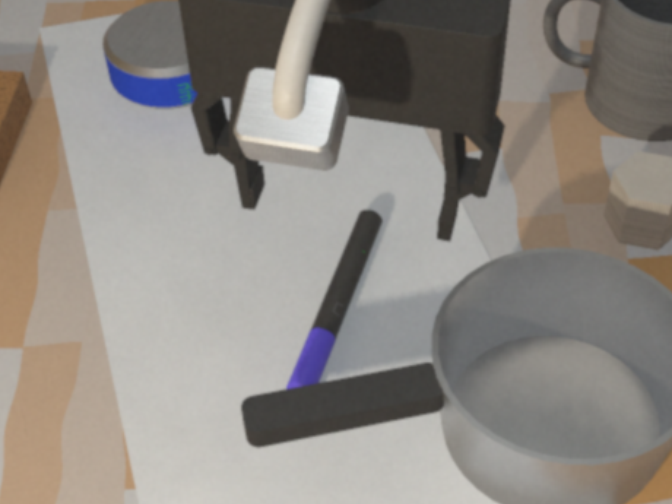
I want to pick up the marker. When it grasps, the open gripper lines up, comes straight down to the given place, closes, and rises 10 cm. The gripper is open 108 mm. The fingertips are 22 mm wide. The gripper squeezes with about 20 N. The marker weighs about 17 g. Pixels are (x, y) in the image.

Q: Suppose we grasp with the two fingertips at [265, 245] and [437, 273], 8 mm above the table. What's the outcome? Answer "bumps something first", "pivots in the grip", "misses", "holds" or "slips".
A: holds
